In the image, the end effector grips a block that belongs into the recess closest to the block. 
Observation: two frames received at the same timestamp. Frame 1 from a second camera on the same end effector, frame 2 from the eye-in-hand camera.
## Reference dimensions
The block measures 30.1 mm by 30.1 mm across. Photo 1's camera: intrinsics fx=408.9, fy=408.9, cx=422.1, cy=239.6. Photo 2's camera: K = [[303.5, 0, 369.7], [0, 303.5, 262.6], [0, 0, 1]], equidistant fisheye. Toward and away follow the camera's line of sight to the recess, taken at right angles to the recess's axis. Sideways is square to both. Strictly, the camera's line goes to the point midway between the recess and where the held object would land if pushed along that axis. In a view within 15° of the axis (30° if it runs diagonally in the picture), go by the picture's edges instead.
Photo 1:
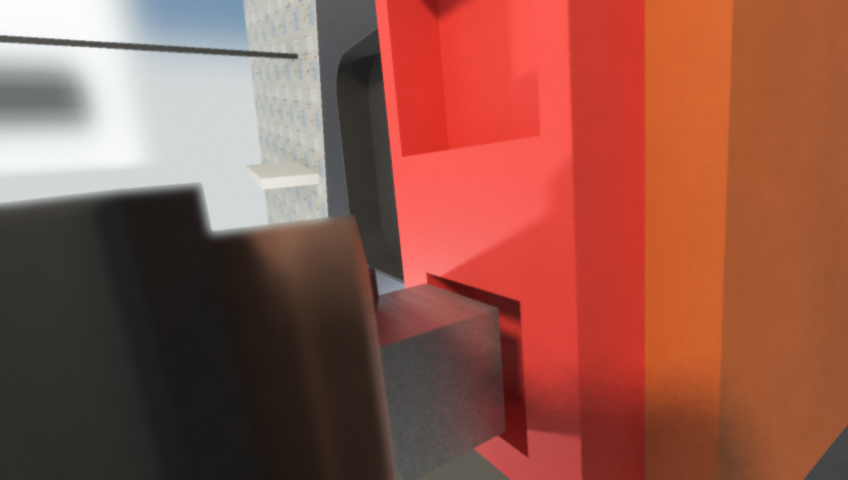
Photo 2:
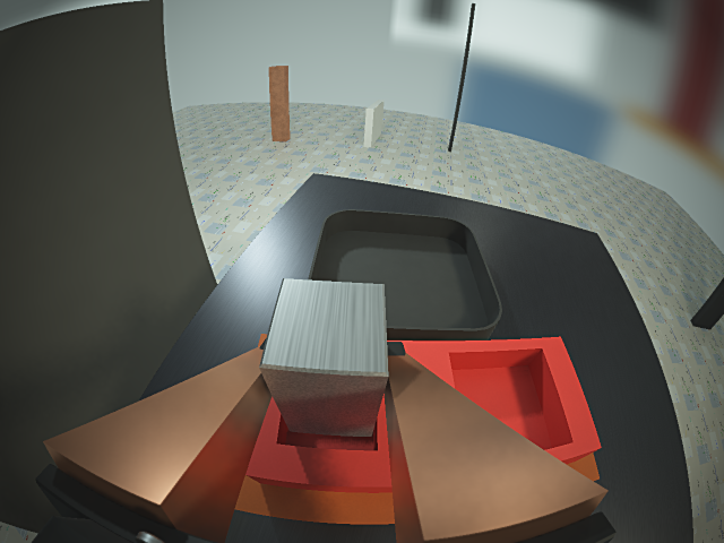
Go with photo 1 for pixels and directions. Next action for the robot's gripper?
It's lined up and straight, so push it straight in.
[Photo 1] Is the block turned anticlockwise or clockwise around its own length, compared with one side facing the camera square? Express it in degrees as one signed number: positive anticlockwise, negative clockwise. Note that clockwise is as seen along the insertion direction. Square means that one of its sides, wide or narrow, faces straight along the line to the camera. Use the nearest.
-29.8
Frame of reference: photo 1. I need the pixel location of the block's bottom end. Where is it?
(464, 349)
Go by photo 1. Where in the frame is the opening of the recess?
(471, 354)
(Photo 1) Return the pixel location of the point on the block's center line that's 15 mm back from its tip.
(414, 367)
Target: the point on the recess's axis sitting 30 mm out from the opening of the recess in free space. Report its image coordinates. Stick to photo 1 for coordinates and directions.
(364, 396)
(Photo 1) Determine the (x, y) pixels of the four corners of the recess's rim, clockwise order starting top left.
(426, 272), (520, 301), (528, 458), (437, 391)
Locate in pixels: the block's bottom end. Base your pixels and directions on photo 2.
(332, 400)
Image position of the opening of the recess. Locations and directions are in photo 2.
(329, 404)
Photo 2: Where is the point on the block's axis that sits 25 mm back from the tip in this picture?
(330, 370)
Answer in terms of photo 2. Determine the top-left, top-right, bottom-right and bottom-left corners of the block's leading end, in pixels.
(301, 366), (369, 370), (369, 435), (292, 430)
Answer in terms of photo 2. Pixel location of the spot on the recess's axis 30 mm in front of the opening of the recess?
(325, 368)
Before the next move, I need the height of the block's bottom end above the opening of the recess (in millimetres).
1.1
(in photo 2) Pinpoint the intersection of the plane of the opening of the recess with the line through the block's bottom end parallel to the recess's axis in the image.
(332, 401)
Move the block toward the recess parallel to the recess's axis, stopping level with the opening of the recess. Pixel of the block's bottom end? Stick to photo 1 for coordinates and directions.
(467, 347)
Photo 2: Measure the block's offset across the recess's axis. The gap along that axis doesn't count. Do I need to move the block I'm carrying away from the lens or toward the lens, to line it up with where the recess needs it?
I need to move it toward the lens.
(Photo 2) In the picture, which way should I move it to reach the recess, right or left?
left
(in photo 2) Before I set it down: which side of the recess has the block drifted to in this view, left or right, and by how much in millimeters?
Right, 1.5 millimeters
